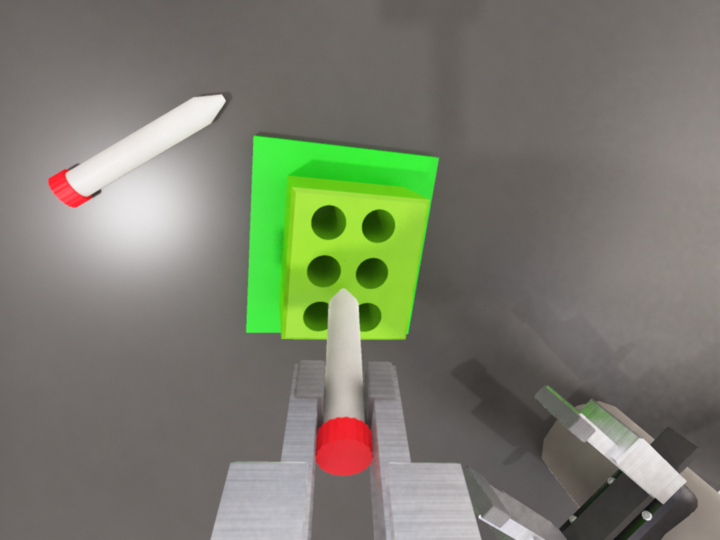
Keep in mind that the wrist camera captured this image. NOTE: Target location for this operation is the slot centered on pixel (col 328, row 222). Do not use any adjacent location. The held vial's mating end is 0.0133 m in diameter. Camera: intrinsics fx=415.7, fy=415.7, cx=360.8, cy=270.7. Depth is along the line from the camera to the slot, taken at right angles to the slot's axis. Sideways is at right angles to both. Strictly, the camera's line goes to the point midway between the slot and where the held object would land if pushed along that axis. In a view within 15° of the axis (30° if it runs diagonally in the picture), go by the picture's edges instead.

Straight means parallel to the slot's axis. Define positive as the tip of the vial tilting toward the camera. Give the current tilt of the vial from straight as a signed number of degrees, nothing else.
5

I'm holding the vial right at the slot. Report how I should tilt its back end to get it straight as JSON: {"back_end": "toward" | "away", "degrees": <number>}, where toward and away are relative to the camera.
{"back_end": "toward", "degrees": 5}

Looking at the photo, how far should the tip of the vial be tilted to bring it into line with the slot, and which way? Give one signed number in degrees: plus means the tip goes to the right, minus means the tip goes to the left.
-13°

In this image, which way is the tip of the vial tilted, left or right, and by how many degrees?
Right, 13 degrees

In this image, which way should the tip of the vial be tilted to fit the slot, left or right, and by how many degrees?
Left, 13 degrees

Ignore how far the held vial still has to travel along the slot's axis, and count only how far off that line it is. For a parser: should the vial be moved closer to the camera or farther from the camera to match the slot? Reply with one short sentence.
It should be moved closer to the camera.
